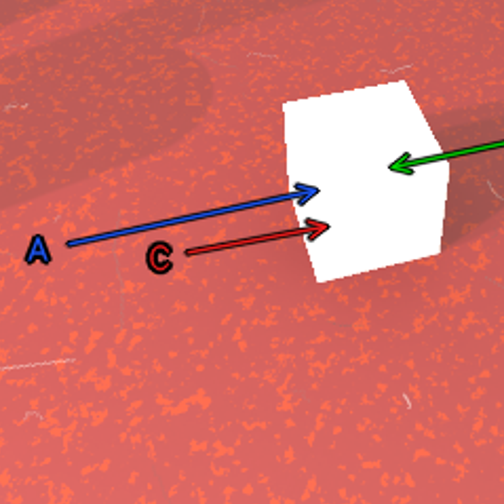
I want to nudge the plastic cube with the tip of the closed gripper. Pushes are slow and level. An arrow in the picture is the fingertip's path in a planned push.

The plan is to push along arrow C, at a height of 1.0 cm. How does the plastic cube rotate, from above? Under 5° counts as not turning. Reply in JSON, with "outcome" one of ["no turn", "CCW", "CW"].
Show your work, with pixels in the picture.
The push goes from (187, 252) to (325, 226).
In the picture, it goes mostly right.
The center of mass is at (362, 179). Projected to the push's height, it's at (362, 187).
The push's line passes below the center of mass.
Pushing right, below the center of mass, turns it counterclockwise.
Answer: {"outcome": "CCW"}
